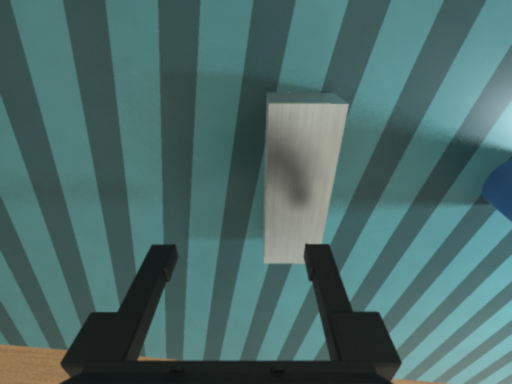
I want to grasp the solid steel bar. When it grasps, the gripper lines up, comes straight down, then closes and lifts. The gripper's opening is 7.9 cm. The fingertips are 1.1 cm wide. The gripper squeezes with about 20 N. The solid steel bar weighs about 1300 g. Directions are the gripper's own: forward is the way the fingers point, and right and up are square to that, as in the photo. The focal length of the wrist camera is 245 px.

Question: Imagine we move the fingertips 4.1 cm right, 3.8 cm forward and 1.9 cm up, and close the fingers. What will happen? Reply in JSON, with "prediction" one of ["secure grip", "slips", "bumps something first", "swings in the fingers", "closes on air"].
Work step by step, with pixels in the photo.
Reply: Open fingertips: (244, 192) and (355, 192)
Their height above the table: 2.1 cm
Way in: clear.
The fingers overlap it by 1.1 cm from their tips.
Width at the pads: 4.2 cm
Once gripped, the pads press on it head-on.
Weight: about 1300 g
Center of mass: (294, 187), 0.1 cm horizontally from the middle of where it's gripped
The pads can hold that.
Answer: {"prediction": "secure grip"}

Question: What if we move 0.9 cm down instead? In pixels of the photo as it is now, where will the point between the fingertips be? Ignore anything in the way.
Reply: (241, 260)

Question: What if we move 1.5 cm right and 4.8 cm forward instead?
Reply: (262, 205)
